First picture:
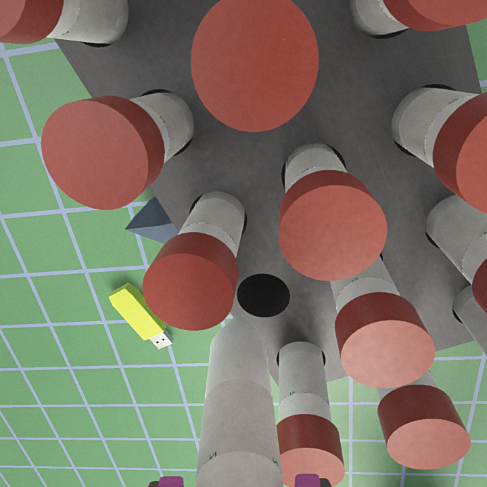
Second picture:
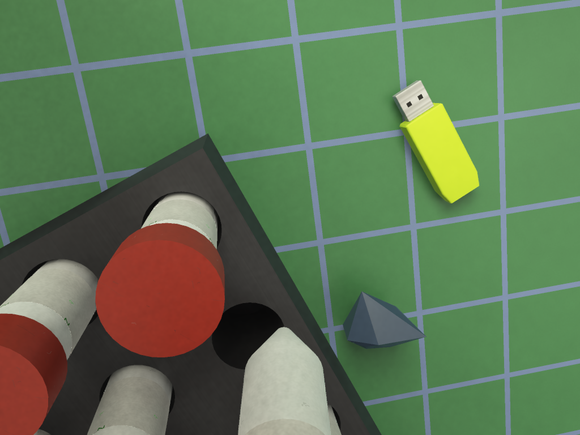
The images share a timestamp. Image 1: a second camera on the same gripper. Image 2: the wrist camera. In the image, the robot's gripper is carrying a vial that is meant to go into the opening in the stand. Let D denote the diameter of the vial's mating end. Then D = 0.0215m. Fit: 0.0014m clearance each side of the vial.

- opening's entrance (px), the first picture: (263, 296)
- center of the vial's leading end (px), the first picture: (238, 320)
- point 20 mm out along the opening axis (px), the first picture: (261, 325)
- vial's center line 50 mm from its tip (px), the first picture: (238, 412)
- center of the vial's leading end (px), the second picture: (283, 334)
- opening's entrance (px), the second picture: (248, 336)
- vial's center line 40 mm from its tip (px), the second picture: (284, 431)
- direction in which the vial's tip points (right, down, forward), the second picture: [-0.02, -0.35, 0.94]
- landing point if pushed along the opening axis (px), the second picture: (279, 318)
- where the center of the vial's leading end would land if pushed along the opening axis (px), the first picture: (240, 305)

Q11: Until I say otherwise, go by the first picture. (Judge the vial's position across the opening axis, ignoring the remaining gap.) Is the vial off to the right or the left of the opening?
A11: It's off to the left.

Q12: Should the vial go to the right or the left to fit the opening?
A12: It should go to the right.

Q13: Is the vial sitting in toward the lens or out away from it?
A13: out

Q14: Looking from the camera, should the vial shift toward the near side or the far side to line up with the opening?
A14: Near side

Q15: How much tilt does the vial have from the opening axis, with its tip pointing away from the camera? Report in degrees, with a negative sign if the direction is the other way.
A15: 7

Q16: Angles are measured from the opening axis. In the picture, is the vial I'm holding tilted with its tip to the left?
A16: Yes

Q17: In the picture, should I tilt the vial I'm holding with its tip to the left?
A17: No

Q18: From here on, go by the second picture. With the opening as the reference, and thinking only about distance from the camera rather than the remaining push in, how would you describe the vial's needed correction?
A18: Further from the camera

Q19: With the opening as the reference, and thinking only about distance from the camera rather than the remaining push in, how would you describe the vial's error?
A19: Closer to the camera than the target
